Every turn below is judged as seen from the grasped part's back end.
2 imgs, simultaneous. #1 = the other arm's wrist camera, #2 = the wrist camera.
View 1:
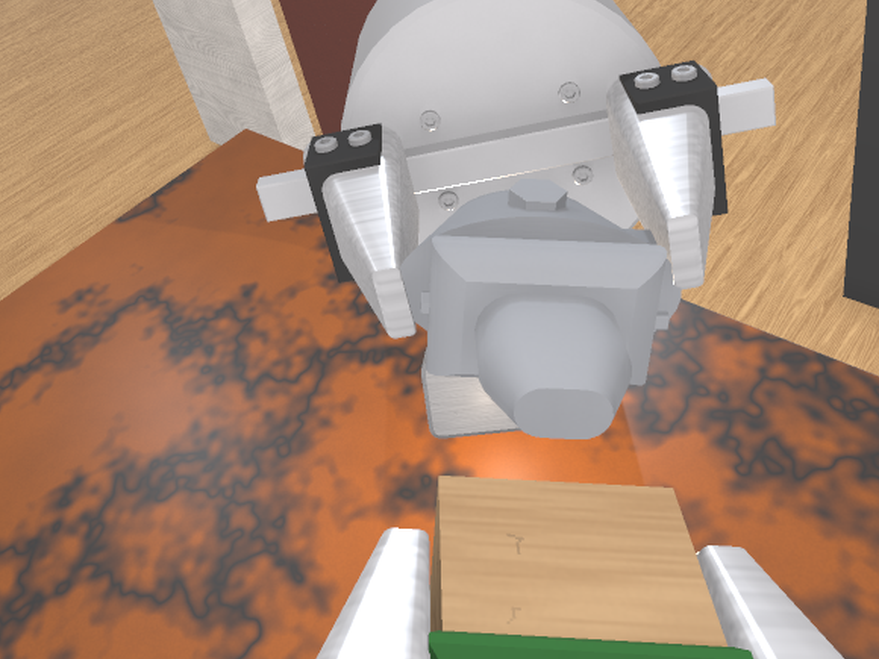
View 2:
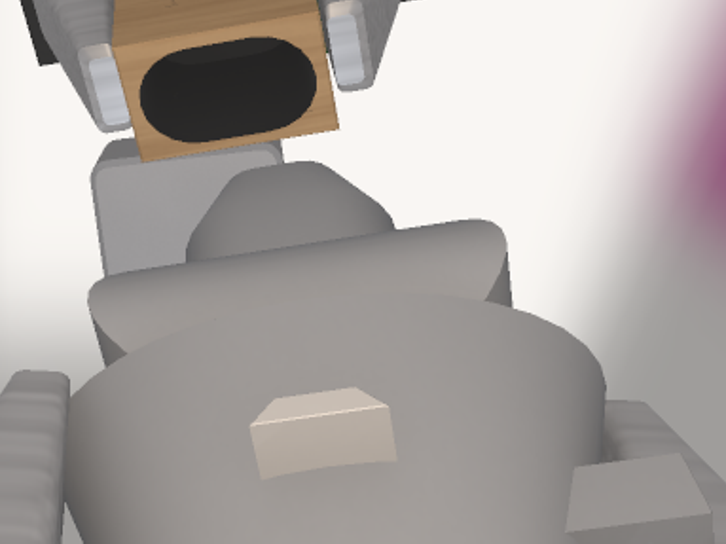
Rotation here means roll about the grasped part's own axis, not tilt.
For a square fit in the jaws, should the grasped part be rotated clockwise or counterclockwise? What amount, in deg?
Clockwise, 14.3 degrees
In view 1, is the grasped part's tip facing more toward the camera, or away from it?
Toward
